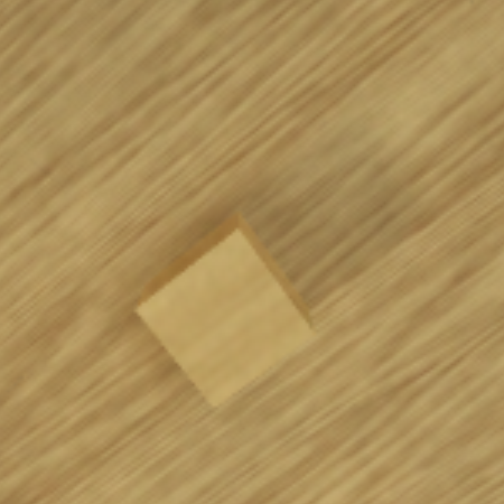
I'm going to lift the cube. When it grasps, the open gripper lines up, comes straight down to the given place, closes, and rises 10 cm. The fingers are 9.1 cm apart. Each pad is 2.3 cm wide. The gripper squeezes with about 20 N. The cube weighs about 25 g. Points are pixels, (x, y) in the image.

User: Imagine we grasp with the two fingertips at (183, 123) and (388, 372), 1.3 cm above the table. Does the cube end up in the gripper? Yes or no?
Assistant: Yes
